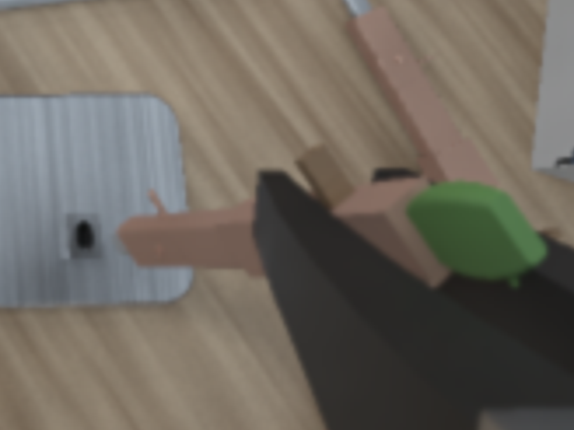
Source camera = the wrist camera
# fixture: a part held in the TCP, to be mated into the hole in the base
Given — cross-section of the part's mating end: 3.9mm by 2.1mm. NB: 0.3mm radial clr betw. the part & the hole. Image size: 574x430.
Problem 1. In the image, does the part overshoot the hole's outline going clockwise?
No.

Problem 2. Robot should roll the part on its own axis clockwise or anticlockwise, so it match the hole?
clockwise

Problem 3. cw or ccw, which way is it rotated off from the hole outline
ccw

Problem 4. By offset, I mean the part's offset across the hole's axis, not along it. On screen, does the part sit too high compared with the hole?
No

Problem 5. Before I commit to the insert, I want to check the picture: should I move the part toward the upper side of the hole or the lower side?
Move it toward the upper side in the picture.

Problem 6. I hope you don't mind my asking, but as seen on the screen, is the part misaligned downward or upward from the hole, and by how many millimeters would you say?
Downward, 1 mm

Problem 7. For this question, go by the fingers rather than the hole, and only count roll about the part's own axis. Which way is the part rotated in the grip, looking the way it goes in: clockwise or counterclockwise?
counterclockwise

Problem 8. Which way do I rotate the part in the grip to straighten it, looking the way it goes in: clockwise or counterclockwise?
clockwise

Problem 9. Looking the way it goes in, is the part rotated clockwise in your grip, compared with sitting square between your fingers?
No

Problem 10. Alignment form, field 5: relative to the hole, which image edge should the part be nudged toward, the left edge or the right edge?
Left edge

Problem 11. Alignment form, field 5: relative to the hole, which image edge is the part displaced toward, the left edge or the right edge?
Right edge

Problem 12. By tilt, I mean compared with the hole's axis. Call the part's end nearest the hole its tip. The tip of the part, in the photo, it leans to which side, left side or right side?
left

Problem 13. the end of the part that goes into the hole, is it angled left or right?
left
